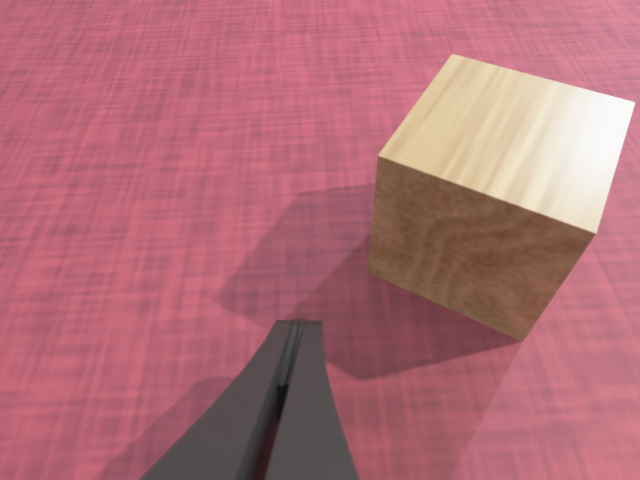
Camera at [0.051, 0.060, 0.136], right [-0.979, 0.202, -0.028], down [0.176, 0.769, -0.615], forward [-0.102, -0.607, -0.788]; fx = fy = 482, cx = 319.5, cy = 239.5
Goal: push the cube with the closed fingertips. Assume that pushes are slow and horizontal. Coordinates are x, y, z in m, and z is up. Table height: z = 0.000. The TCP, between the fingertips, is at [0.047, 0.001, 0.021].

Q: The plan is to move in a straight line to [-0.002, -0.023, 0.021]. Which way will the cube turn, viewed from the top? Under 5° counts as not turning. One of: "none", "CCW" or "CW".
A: none

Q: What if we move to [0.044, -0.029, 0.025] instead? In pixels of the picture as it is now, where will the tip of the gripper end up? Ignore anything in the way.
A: [291, 235]

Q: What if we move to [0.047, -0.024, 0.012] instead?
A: [287, 275]
